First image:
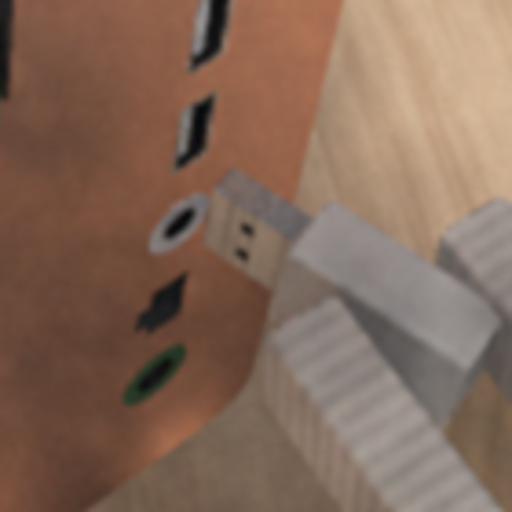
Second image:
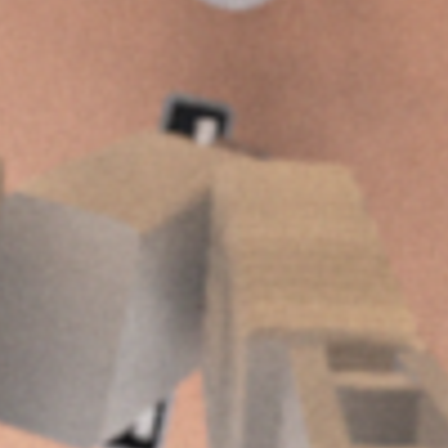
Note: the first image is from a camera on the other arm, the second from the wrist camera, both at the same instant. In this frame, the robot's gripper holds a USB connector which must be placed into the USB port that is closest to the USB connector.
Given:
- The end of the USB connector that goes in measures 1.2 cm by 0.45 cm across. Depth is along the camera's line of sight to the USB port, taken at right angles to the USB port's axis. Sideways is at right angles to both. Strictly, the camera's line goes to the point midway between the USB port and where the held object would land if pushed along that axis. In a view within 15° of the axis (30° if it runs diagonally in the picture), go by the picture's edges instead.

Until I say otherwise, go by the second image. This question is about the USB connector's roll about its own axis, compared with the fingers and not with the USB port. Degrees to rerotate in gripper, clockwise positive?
-9°
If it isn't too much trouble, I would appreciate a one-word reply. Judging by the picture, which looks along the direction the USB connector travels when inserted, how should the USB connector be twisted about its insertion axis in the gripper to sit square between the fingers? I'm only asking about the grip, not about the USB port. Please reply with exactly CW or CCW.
CCW
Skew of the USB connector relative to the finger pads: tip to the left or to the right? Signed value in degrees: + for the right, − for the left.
22
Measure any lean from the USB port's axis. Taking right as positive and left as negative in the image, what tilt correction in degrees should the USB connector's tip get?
-14°
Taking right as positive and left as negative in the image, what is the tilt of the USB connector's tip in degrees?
14°
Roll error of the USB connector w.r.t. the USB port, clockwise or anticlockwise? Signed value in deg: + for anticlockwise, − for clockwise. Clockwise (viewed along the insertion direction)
0
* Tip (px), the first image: (217, 205)
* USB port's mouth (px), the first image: (194, 132)
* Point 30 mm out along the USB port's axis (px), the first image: (359, 296)
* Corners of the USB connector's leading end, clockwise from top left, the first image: (233, 164), (222, 221), (201, 244), (212, 188)
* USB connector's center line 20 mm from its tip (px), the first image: (355, 296)
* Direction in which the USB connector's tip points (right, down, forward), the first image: [-0.79, -0.48, 0.38]
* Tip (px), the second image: (231, 213)
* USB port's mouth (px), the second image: (186, 173)
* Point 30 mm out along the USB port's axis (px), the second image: (139, 275)
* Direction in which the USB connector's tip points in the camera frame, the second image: [0.32, -0.19, 0.93]
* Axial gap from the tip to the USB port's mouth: 10.0 mm
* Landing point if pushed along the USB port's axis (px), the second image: (241, 182)
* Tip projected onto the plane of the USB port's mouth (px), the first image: (165, 151)
